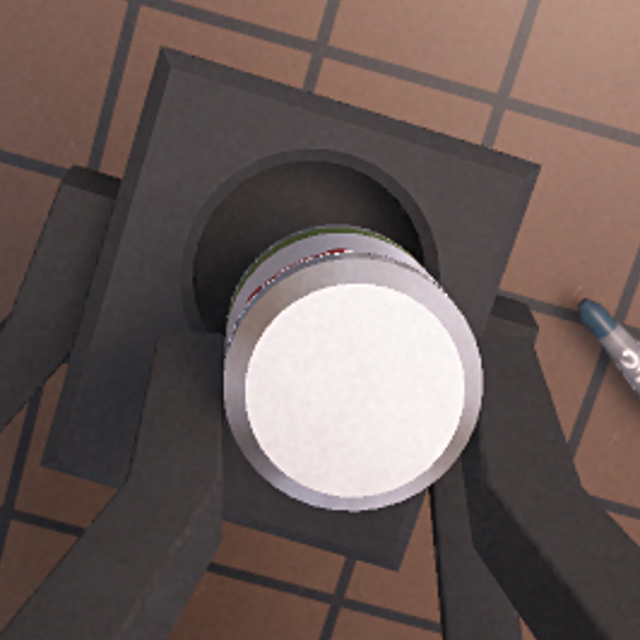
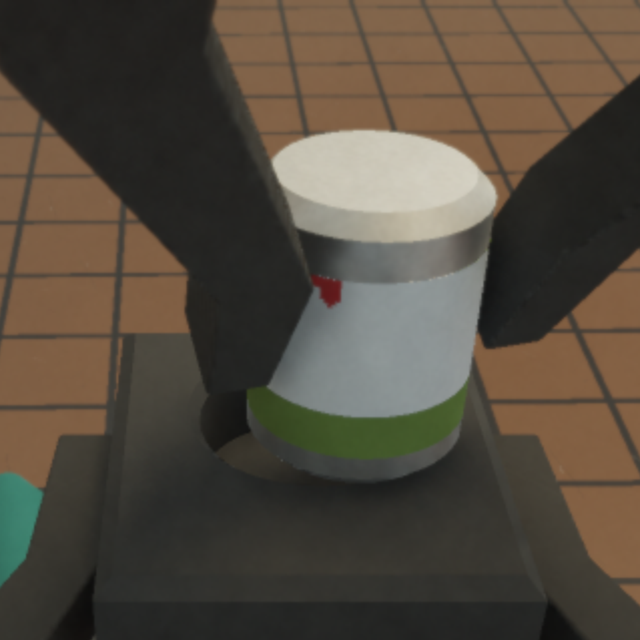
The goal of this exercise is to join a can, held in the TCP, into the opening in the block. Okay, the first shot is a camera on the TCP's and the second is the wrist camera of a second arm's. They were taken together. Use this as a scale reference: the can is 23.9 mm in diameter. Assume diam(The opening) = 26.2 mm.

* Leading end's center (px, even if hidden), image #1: [332, 329]
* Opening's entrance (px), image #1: [309, 279]
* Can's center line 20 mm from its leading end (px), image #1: [345, 366]
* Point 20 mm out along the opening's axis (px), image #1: [319, 310]
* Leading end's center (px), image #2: [351, 429]
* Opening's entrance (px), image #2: [311, 409]
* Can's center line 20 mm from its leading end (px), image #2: [365, 270]
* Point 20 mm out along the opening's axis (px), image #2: [321, 253]
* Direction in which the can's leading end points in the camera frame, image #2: [0.00, 0.80, 0.60]
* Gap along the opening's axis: 0.4 mm
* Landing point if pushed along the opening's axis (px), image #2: [351, 432]
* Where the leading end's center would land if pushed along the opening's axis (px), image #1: [332, 328]
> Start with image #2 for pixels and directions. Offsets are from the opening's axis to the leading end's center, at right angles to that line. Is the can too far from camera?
No
